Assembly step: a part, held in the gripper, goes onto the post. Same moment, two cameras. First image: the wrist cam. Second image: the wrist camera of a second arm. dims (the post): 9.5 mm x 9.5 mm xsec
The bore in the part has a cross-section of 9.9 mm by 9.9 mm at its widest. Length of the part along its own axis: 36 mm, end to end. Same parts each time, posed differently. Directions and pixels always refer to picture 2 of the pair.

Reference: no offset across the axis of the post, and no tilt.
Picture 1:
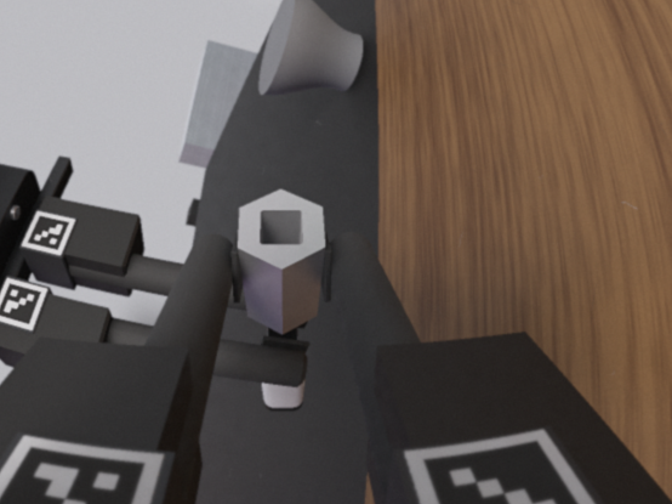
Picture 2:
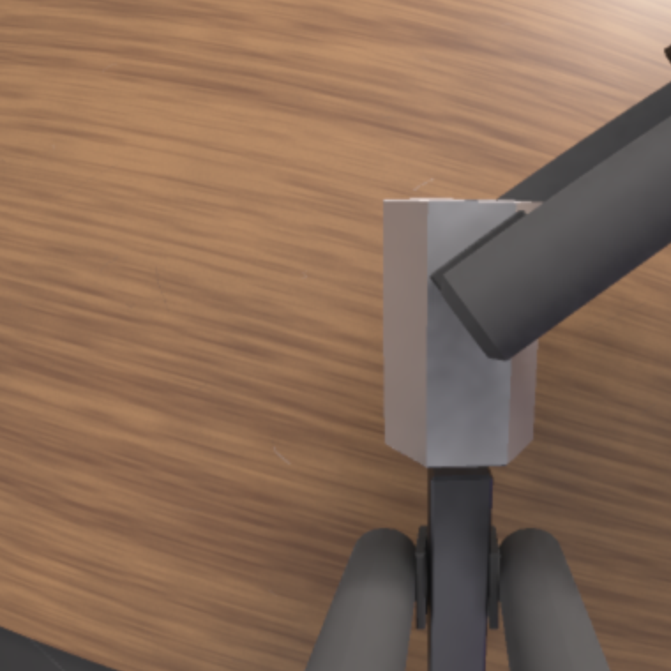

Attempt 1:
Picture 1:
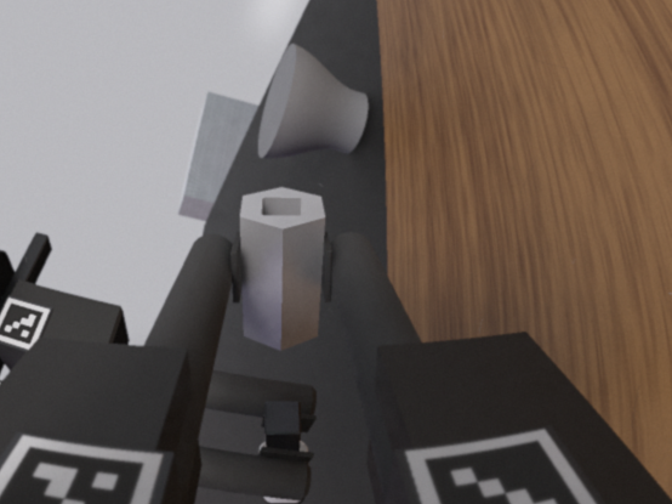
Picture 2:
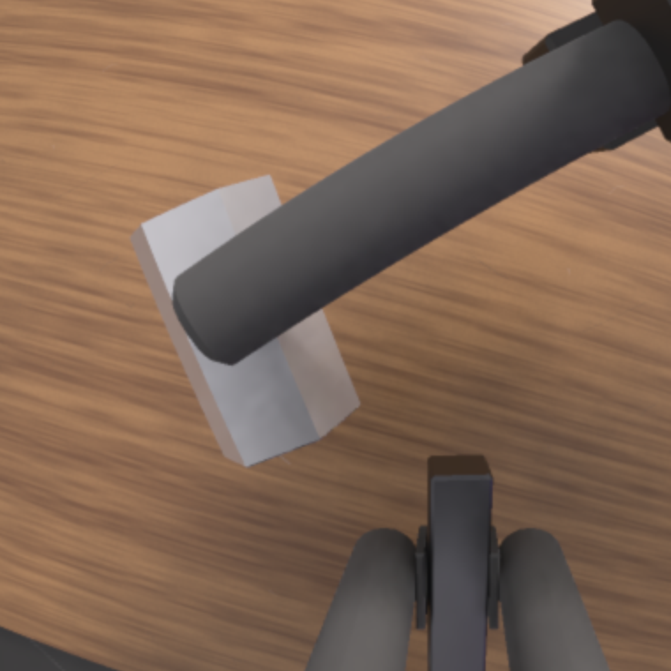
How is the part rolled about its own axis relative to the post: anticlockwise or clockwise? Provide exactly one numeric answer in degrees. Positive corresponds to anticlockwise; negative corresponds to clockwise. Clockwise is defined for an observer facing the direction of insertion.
0
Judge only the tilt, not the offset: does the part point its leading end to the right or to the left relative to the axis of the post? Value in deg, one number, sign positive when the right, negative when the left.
20
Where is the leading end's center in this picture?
(291,432)
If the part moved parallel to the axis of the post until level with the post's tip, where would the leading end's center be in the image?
(294,468)
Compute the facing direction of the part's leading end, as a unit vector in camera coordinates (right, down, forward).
[0.33, 0.89, 0.32]

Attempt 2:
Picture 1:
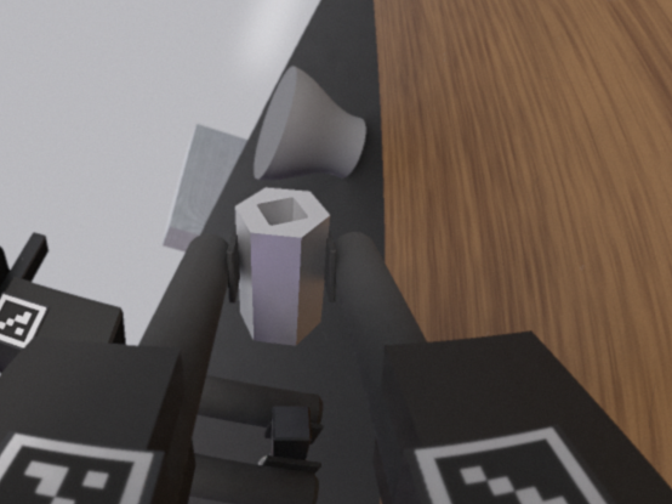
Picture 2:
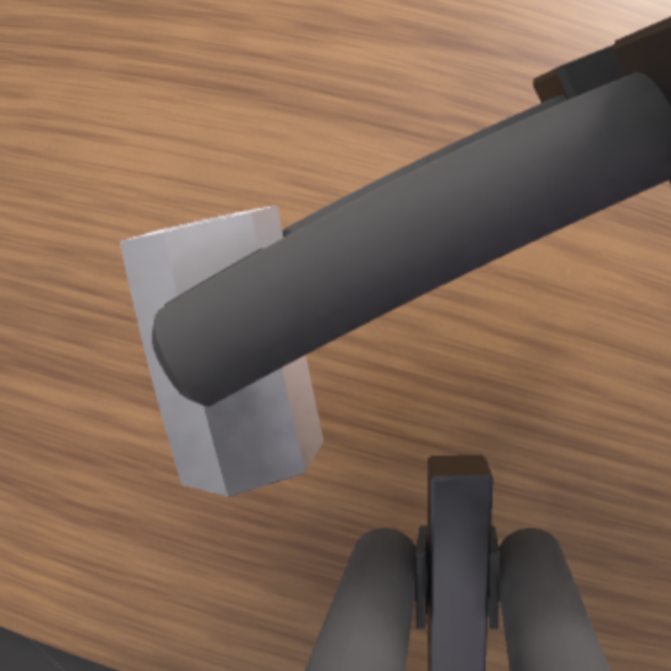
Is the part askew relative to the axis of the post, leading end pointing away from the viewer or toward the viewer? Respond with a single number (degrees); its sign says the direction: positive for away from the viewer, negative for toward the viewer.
1
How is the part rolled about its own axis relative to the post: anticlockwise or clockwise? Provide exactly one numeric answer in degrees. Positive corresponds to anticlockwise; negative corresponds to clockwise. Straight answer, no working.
21
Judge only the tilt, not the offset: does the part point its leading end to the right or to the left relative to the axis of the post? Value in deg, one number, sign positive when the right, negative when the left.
9
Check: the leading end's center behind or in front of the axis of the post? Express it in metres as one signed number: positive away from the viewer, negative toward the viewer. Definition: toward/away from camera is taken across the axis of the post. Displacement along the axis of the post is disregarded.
-0.0013
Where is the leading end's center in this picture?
(253,464)
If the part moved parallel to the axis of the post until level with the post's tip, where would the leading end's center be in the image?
(254,475)
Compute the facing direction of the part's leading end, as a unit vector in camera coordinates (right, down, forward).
[0.14, 0.92, 0.36]

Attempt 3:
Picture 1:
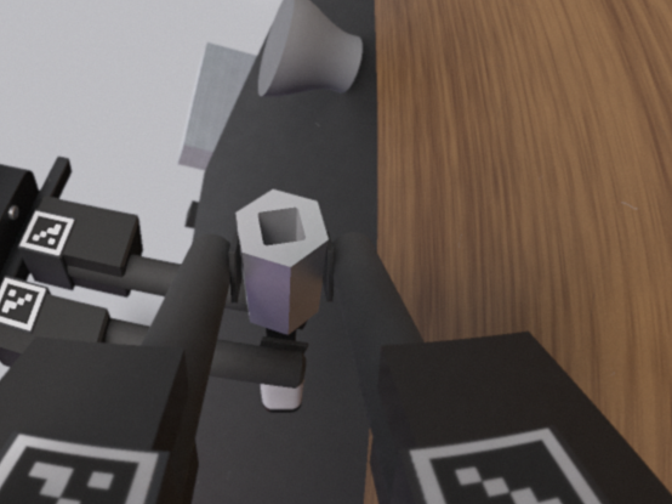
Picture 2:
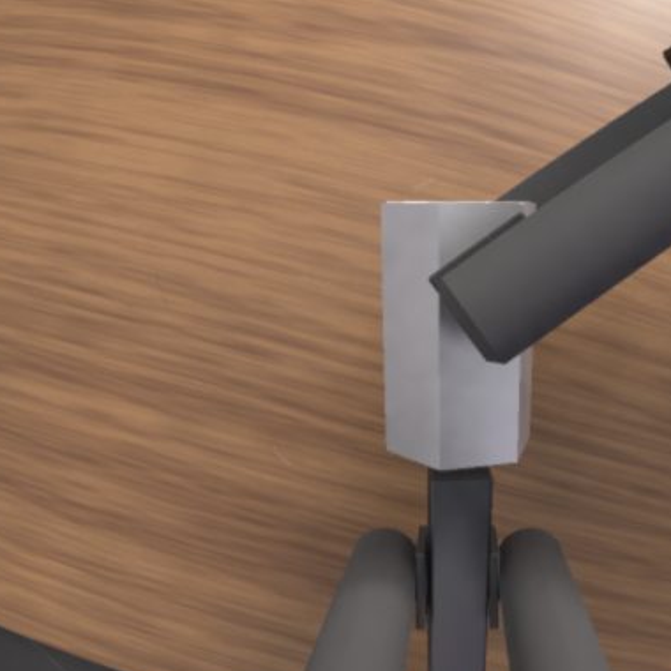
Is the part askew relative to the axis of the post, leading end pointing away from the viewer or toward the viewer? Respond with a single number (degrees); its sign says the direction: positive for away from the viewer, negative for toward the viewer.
0
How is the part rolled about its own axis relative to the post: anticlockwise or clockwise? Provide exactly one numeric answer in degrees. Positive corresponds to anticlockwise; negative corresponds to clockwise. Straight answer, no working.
10
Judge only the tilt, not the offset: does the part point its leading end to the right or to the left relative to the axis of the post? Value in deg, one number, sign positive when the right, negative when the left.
1
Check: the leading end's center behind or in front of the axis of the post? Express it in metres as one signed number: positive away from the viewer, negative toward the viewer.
0.0000
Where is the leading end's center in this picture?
(459,445)
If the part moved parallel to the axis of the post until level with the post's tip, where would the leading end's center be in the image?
(459,464)
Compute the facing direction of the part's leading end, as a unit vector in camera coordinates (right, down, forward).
[0.00, 0.95, 0.33]

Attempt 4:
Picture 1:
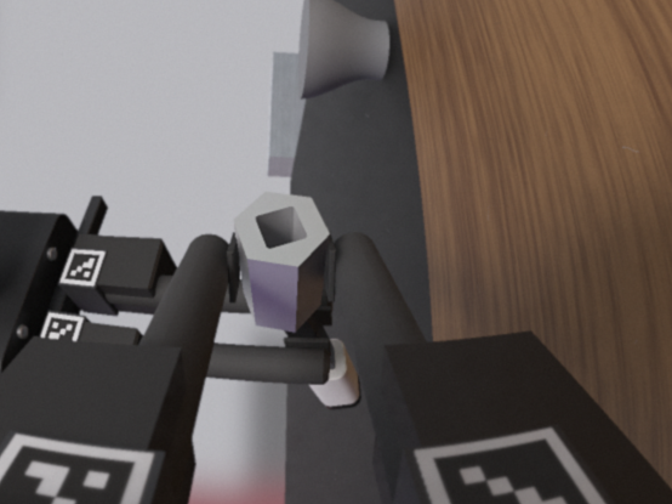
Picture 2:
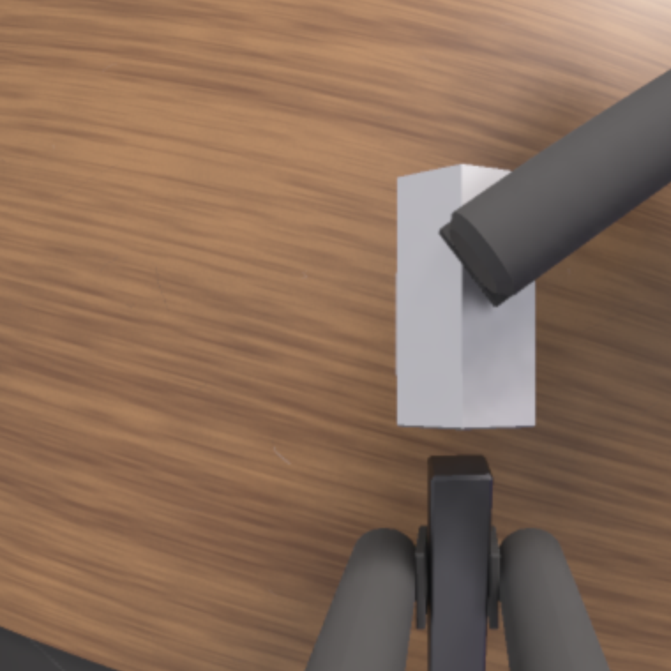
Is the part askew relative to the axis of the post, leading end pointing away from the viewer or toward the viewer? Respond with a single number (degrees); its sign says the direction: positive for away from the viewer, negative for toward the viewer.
-15
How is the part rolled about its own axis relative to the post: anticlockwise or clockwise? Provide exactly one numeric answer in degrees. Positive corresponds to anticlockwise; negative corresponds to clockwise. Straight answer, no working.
19
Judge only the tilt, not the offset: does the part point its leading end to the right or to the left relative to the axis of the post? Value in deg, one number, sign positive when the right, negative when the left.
1
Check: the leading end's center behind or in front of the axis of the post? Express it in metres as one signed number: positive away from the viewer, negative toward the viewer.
-0.0010
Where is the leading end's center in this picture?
(468,424)
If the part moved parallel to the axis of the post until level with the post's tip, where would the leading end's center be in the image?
(467,467)
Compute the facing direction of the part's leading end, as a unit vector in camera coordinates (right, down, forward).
[0.00, 1.00, 0.08]
